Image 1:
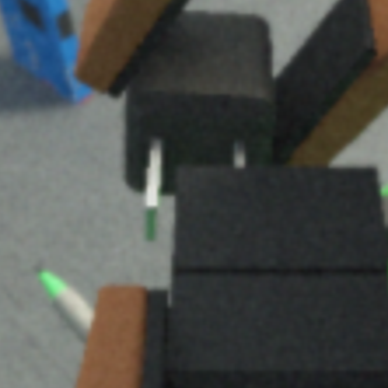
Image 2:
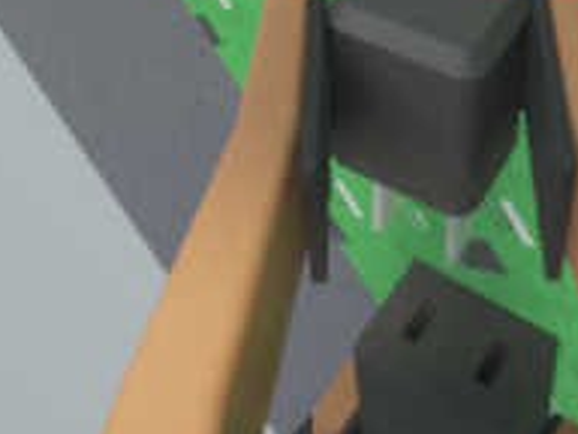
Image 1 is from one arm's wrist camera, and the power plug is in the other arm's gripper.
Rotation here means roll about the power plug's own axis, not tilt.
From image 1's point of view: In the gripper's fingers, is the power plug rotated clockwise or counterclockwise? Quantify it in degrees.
30° counterclockwise

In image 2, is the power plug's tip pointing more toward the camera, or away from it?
away

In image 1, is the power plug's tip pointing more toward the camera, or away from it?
toward
